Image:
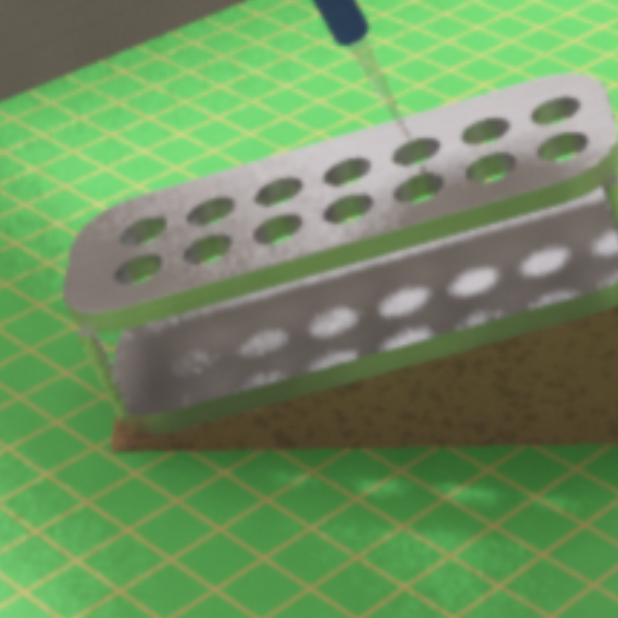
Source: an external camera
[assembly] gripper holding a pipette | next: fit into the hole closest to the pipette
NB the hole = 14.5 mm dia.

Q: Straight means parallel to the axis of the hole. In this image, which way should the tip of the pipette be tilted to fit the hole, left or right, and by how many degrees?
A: Left, 7.8 degrees
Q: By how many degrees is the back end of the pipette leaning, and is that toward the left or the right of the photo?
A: 7.8°, toward the left.
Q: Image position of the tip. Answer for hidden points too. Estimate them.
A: (411,142)
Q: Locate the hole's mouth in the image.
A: (416,151)
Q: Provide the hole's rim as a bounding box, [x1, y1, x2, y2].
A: [391, 137, 440, 166]
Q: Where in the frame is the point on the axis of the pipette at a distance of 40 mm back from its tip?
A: (348,26)
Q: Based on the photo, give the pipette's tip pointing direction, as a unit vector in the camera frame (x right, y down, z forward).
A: [0.42, 0.77, 0.48]
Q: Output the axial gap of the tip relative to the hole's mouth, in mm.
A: 7 mm
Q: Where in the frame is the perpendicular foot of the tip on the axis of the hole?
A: (409,132)
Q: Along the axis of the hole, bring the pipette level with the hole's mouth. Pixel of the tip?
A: (418,161)
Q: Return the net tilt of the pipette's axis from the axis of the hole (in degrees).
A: 7.8°
